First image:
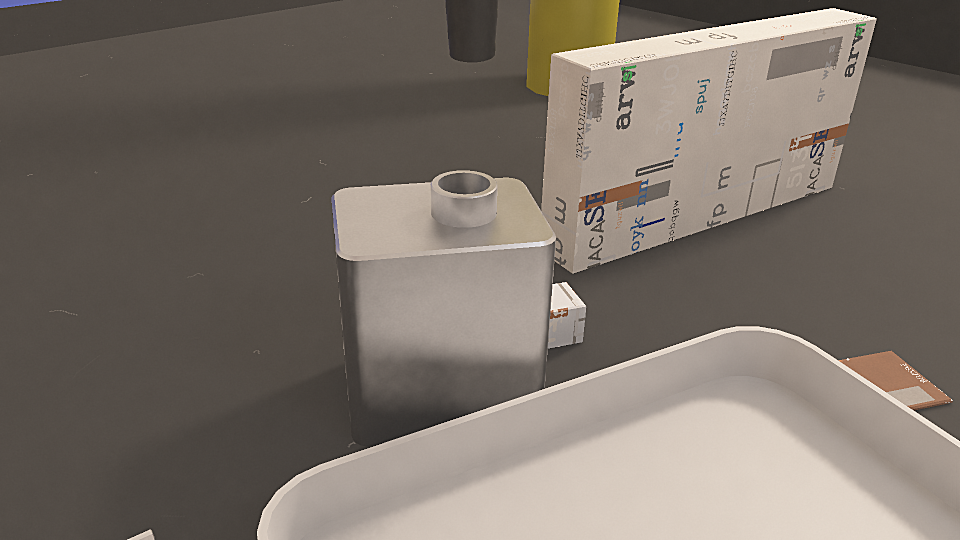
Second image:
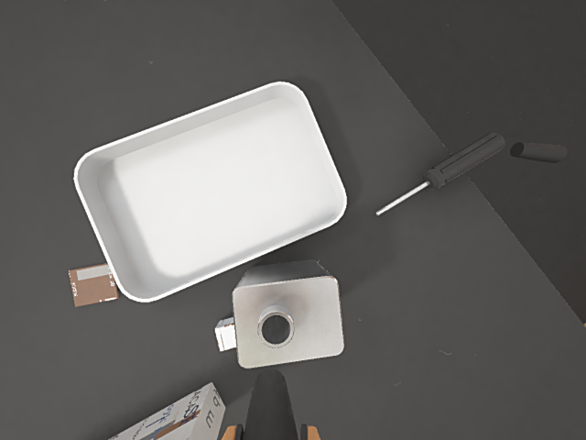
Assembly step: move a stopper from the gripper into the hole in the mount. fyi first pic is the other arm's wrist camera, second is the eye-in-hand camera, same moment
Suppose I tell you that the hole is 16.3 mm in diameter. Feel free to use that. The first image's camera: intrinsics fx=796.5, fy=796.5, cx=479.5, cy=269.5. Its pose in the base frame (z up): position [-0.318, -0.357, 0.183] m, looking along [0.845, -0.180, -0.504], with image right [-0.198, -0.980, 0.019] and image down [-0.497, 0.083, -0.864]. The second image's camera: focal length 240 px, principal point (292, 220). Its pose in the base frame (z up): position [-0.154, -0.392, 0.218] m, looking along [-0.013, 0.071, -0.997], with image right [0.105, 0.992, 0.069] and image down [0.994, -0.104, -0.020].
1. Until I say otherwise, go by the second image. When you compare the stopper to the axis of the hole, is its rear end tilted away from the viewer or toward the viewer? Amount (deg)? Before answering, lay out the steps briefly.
If it were straight, the stopper would be seen about 34° from end-on
It's seen about 28° from end-on
Its rear end leans 34 - 28 = 6° toward the viewer, so its tip points away from the viewer
Answer: 6° toward
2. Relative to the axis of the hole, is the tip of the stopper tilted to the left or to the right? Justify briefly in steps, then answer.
Tip at (269, 386)
20 mm back along its center line: (270, 422)
If it were straight, that would be at (268, 429)
The difference has a component of 2.0 px to the right
At about 3.17 px/mm, that's 2.0 / 3.17 = 0.6 mm
Its rear end leans asin(0.6 / 20) = 2° that way, so its tip points to the left
Answer: left
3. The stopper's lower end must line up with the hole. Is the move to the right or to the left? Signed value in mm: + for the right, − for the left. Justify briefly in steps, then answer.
Tip at (269, 386), hole at (276, 329)
Gap along the axis ≈ 38.5 mm
Pushed straight in, it lands at (271, 340)
Its miss has a component of 4.2 px to the left
Scale that way ≈ 1.79 px/mm
Offset = 4.2 / 1.79 = 2.3 mm
Answer: 2.3
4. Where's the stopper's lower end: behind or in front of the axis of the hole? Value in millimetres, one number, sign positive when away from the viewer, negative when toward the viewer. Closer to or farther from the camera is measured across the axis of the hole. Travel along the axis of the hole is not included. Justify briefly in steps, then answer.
The second image: tip at (269, 386), hole at (276, 329)
The first image: tip at (472, 53), hole at (464, 183)
Let g be the gap along the axis, d the offset away from the second image's camera, and s the offset to the right in the second image
s ≈ -2.4 mm
In the second image it looks 20.6 mm out along the axis: 0.4 g + 0.92 d + 0.02 s = 20.6
In the first image it looks 37.6 mm out along the axis: 0.91 g + 0.41 d - 0.02 s = 37.6
Solving: g = 38.7 mm, d = 5.6 mm
Answer: 5.6
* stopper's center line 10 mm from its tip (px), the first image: (471, 19)
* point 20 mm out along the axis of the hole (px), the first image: (464, 121)
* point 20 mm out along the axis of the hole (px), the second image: (276, 348)
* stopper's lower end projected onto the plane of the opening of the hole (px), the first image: (470, 175)
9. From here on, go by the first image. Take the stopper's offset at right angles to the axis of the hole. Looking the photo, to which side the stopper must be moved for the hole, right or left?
Left
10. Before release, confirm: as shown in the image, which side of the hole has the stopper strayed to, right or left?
Right
